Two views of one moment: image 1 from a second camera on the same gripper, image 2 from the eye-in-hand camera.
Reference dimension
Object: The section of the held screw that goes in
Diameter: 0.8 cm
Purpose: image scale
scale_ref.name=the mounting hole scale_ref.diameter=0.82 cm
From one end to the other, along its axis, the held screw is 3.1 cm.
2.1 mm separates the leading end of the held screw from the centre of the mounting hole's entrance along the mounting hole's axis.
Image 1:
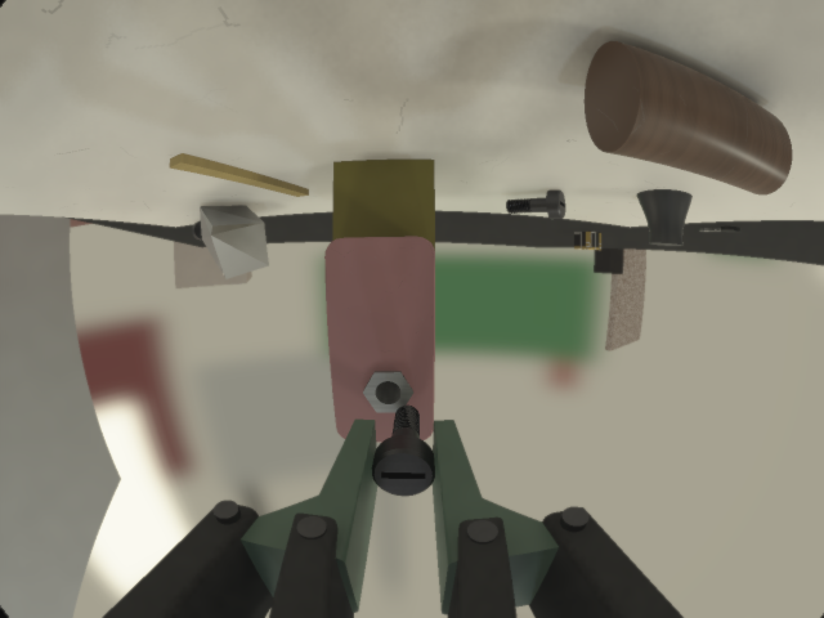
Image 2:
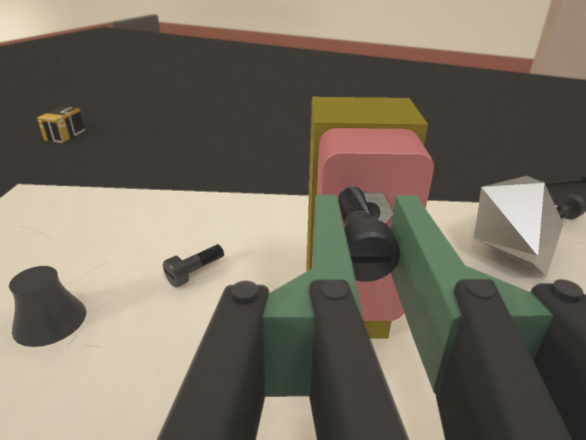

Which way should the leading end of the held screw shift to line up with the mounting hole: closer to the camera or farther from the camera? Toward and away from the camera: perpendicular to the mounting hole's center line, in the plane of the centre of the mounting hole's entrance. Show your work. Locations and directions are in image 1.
Image 1: tip at (407, 415), mounting hole at (388, 393)
Image 2: tip at (350, 197), mounting hole at (367, 213)
Let g be the gap along the axis, d the offset away from image 1's camera, and s the offset to the right in image 1
s ≈ 6.4 mm
In image 1 it looks 6.5 mm out along the axis: 0.42 g + 0.91 d - 0.07 s = 6.5
In image 2 it looks -6.0 mm out along the axis: 0.54 g - 0.78 d - 0.31 s = -6.0
Solving: g = 2.2 mm, d = 6.6 mm
Answer: Closer

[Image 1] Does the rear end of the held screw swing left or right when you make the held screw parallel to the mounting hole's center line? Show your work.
Tip at (407, 415)
30 mm back along its center line: (403, 473)
If it were straight, that would be at (408, 473)
The difference has a component of 5.3 px left
At about 4.24 px/mm, that's 5.3 / 4.24 = 1.2 mm
Its rear end leans asin(1.2 / 30) = 2° that way, so its tip points right
Answer: Right

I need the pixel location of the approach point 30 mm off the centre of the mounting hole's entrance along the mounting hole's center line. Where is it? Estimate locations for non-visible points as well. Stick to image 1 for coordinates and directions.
(382, 444)

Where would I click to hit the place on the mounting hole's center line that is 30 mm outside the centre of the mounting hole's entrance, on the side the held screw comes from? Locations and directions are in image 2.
(383, 275)

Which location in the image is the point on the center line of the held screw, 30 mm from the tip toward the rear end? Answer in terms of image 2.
(368, 257)

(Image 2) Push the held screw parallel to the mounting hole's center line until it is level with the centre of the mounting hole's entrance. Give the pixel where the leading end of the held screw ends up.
(350, 193)

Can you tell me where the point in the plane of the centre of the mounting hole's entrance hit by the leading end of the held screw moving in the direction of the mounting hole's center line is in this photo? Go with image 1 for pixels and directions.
(407, 412)
